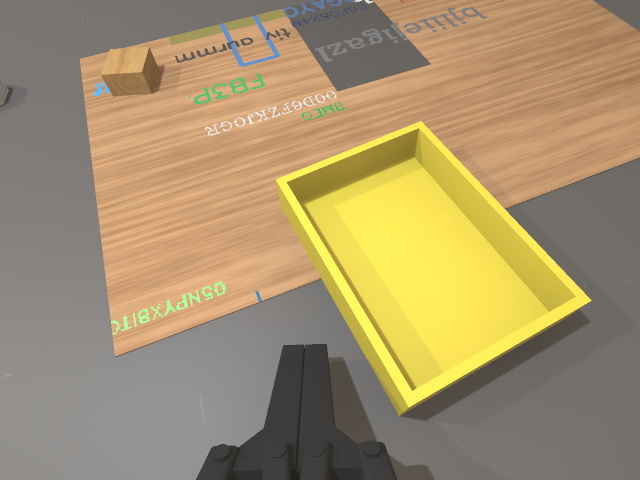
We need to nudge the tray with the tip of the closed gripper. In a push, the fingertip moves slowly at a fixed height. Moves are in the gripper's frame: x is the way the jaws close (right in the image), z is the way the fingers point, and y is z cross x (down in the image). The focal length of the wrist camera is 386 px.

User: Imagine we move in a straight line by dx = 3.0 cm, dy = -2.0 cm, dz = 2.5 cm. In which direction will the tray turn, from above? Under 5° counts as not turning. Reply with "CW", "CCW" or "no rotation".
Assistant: no rotation

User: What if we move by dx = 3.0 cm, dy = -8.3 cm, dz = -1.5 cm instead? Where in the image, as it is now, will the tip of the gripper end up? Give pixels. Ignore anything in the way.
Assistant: [393, 152]

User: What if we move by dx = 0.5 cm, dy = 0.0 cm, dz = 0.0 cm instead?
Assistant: [318, 360]

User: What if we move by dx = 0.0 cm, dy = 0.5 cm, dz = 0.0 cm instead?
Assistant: [306, 371]

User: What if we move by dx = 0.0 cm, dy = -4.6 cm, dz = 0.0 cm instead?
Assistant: [299, 253]
